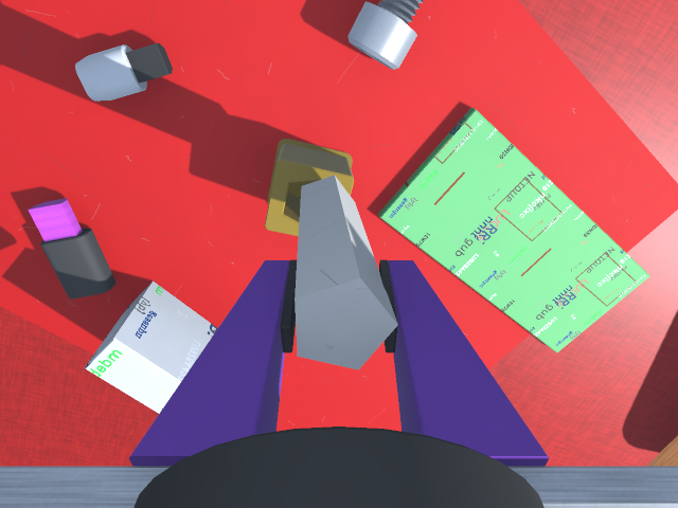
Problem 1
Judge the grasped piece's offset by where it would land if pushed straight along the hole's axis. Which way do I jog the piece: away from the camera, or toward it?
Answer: away
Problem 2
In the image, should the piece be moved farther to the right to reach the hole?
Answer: No
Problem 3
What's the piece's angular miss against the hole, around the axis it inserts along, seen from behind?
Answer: 14 degrees counterclockwise
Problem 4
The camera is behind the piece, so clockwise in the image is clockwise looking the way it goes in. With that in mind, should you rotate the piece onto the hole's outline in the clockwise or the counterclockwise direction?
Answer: Rotate it in the clockwise direction.
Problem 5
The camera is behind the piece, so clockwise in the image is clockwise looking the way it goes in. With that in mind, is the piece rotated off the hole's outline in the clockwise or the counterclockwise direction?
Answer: It's rotated off in the counterclockwise direction.
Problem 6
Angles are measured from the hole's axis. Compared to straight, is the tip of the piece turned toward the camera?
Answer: No
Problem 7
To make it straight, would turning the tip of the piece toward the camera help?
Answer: Yes
